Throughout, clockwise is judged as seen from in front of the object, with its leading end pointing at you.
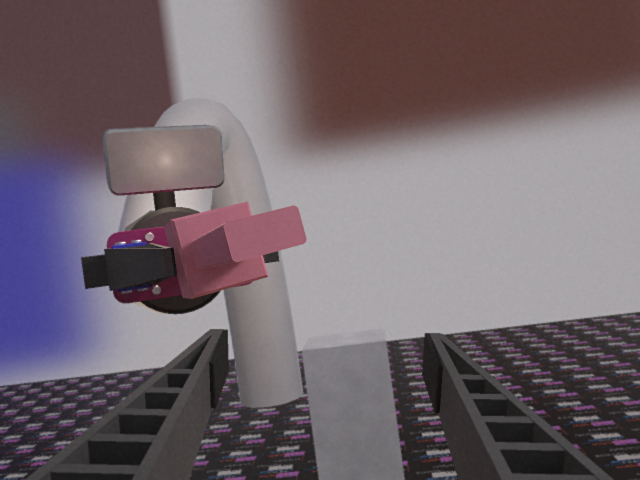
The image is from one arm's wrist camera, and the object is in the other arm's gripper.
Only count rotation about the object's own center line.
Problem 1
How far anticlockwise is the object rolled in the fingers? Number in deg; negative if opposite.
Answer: 7
